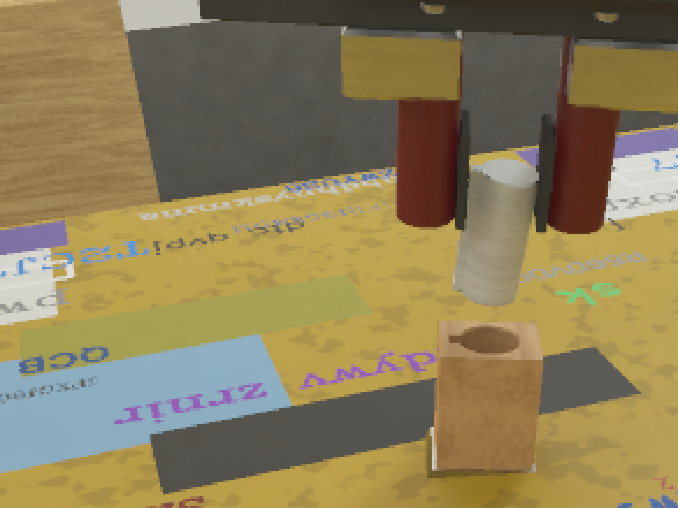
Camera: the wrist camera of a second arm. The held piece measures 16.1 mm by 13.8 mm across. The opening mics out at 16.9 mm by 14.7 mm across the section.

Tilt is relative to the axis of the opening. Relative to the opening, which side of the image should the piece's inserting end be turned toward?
Right
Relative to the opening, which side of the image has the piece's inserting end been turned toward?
Left
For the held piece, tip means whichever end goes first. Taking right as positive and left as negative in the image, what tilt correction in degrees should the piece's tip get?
6°
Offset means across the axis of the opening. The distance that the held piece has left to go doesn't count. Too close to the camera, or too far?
Too far.
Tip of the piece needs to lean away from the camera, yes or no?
No
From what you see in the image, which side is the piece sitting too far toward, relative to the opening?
The left
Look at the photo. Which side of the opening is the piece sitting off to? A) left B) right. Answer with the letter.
A
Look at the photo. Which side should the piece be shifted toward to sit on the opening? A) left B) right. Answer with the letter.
B
